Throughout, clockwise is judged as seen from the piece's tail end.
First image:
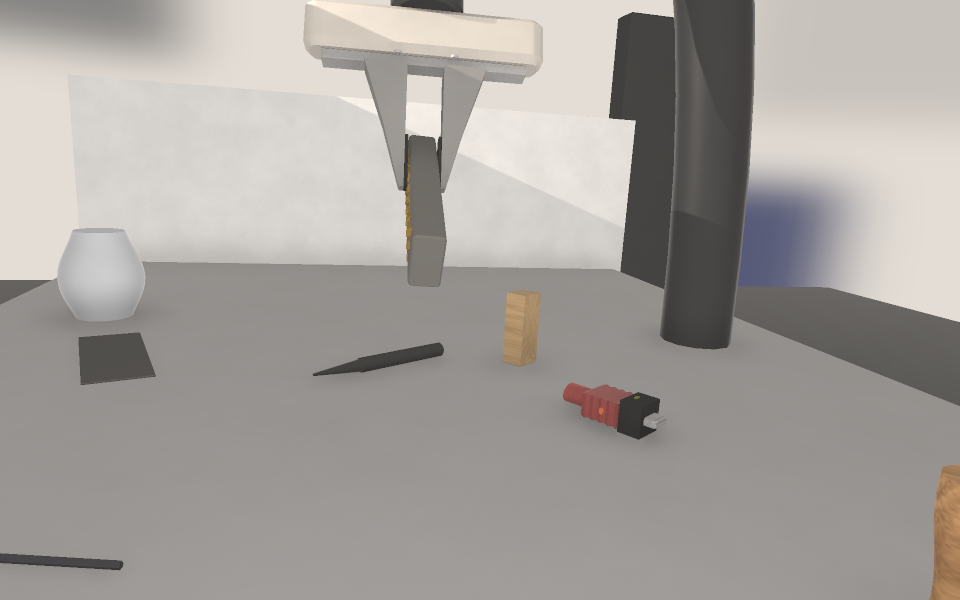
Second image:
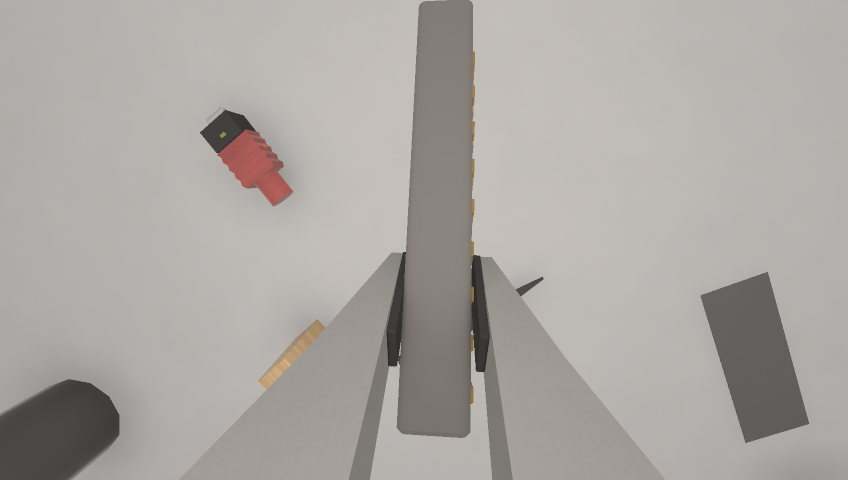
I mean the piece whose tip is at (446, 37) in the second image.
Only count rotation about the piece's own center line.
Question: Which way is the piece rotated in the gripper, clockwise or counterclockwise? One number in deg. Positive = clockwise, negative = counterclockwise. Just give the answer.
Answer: -3
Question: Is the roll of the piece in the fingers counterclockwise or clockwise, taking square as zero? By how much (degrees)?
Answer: counterclockwise, 3°
